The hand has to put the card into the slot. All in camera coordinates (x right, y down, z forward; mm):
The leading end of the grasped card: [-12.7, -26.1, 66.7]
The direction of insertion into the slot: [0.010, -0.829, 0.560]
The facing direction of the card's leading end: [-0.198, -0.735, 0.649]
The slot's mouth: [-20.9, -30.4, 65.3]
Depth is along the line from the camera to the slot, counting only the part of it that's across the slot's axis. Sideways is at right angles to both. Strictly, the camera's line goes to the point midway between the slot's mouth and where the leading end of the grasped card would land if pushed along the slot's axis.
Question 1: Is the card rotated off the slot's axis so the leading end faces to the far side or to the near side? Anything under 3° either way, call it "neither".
far side
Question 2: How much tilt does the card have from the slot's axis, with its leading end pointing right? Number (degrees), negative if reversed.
-8
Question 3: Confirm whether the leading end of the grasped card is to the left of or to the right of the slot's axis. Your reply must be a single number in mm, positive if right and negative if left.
8.9
